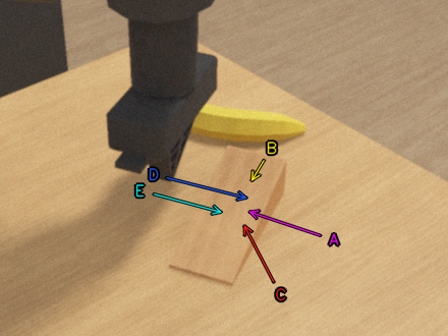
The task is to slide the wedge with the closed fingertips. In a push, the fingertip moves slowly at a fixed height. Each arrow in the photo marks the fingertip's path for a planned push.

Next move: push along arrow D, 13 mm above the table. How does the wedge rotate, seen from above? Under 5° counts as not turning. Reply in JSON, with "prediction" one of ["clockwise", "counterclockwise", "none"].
{"prediction": "clockwise"}
